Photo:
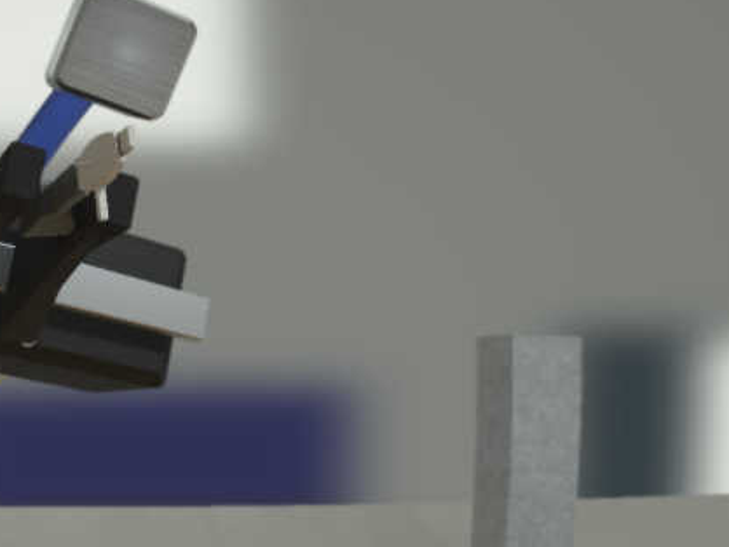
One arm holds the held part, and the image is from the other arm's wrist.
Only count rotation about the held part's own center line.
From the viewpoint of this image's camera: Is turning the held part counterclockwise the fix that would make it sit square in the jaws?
No
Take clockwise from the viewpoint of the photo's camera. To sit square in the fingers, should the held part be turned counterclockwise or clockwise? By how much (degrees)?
Clockwise, 17 degrees
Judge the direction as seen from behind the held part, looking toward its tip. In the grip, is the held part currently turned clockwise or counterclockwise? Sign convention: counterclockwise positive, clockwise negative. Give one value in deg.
-17
